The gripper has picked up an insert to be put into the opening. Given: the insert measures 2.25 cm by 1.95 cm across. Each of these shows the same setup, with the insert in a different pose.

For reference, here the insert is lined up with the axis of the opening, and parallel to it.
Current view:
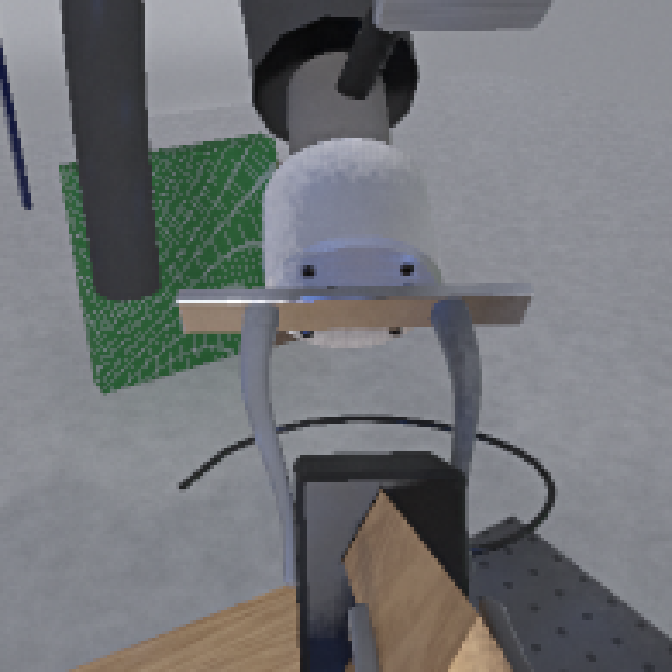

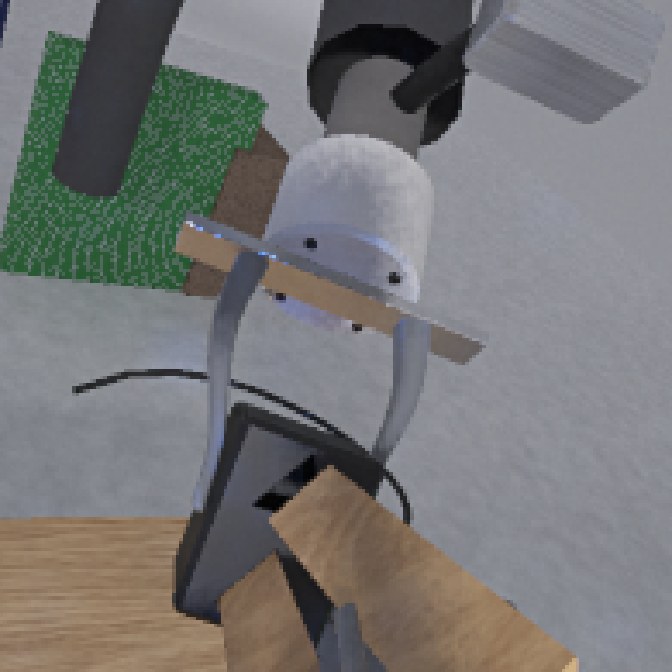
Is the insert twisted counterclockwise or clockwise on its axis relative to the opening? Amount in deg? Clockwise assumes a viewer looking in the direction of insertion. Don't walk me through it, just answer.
Counterclockwise, 1°
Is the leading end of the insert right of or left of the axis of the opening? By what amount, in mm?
Right, 0.7 mm
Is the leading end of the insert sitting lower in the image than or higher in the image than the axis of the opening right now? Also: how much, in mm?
Higher, 2.3 mm
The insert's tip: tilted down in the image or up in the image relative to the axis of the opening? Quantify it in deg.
Up, 4°
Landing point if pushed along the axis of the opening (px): x=299, y=488

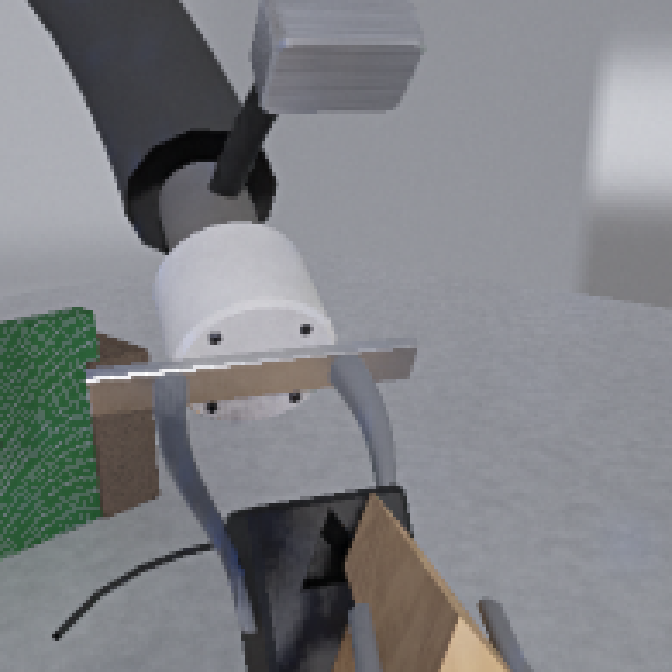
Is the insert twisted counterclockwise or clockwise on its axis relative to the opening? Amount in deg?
Counterclockwise, 2°
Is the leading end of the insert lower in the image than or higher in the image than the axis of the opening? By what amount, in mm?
Higher, 6.1 mm
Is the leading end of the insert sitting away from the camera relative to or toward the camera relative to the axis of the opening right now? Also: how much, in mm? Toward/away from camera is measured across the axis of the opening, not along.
Away, 10.2 mm
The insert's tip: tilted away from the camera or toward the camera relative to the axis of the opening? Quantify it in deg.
Away, 12°
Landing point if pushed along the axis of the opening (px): x=372, y=536

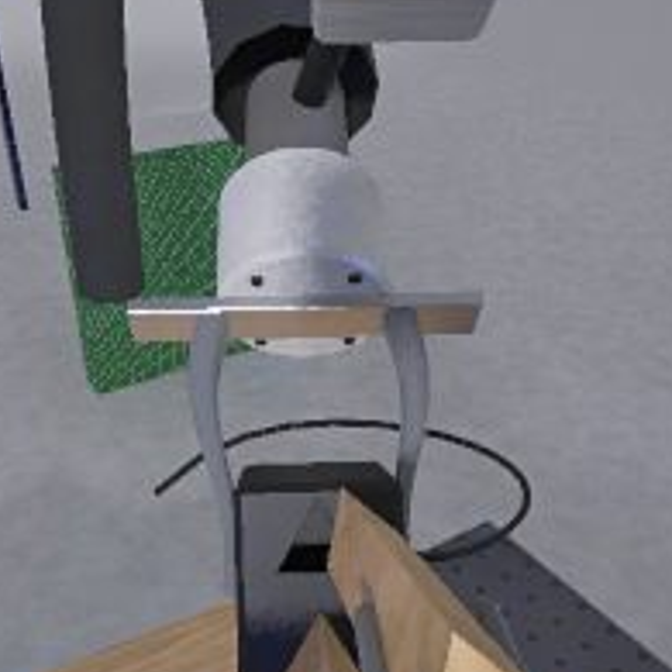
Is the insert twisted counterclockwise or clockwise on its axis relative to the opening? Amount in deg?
Counterclockwise, 19°
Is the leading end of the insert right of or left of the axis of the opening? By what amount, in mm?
Right, 10.5 mm
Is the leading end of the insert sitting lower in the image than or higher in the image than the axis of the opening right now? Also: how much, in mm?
Higher, 5.0 mm
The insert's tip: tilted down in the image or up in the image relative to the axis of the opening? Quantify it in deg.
Up, 2°
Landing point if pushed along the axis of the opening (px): x=356, y=529

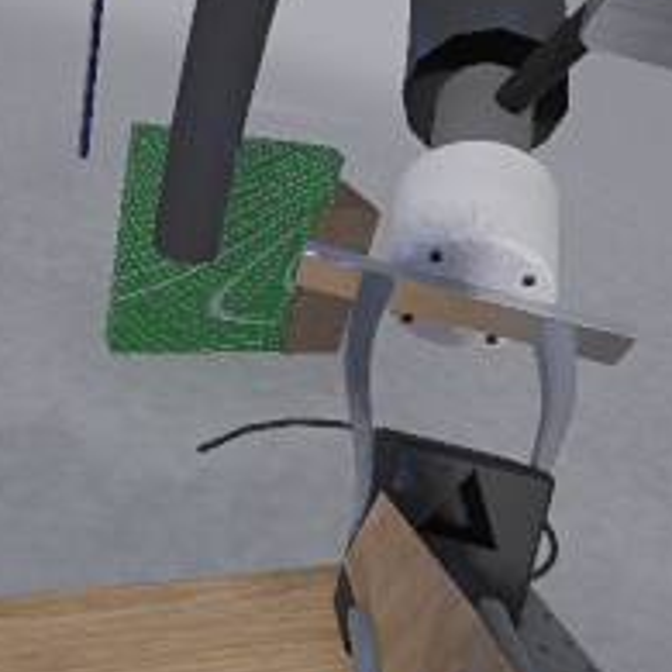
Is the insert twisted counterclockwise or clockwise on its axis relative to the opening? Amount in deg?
Counterclockwise, 16°
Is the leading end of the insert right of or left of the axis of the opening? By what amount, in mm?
Left, 23.1 mm
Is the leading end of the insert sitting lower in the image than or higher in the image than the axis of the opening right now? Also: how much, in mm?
Lower, 4.7 mm
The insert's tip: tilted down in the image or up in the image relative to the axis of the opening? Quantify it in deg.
Up, 1°
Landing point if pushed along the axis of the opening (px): x=381, y=534

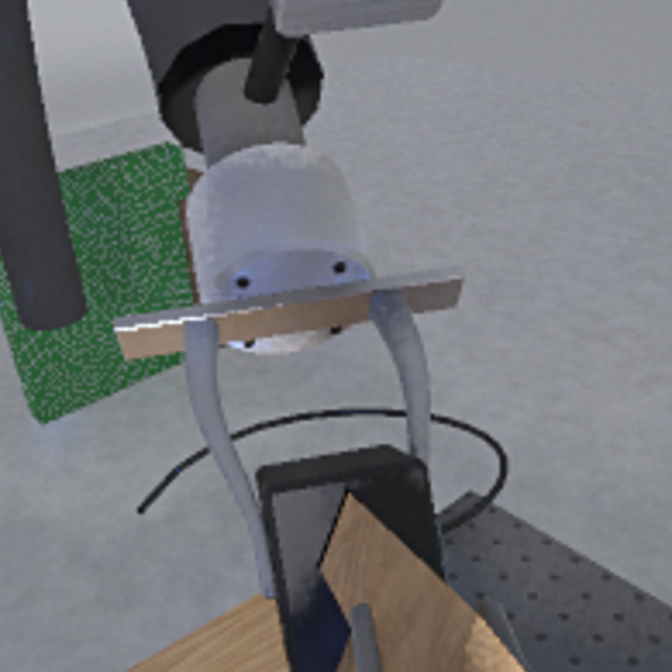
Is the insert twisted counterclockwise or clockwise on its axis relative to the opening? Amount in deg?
0°
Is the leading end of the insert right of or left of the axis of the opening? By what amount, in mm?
0.0 mm
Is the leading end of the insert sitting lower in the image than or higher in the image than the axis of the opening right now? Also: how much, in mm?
Lower, 0.3 mm
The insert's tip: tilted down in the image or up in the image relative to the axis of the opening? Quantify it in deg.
0°
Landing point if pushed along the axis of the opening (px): x=354, y=536

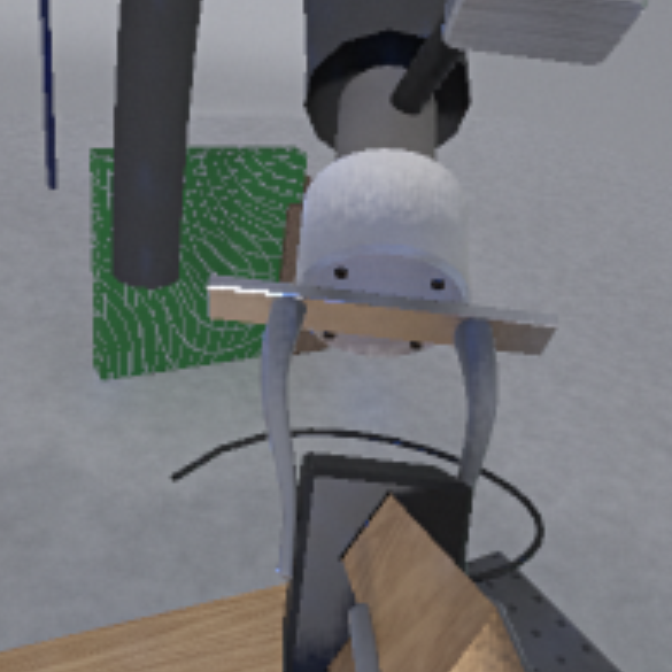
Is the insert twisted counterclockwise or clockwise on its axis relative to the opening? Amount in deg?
0°
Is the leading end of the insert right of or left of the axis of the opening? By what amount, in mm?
Right, 0.2 mm
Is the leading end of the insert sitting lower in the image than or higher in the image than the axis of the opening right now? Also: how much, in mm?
Lower, 0.1 mm
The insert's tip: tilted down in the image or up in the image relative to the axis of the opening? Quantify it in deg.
0°
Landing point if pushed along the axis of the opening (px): x=384, y=539

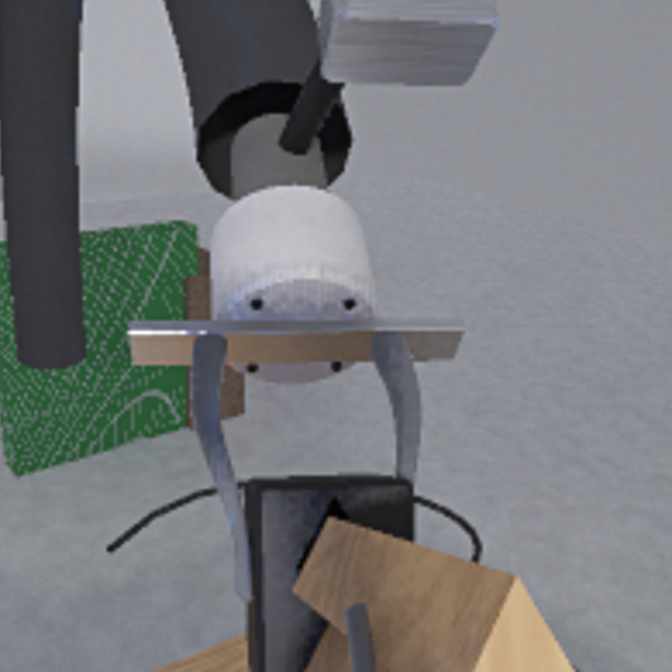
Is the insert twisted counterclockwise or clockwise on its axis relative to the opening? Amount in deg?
0°
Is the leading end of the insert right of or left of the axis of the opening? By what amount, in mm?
Left, 3.0 mm
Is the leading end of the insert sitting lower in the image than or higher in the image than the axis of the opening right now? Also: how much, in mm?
Lower, 4.6 mm
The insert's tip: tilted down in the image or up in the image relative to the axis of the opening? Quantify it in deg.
0°
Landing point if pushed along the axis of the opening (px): x=326, y=559
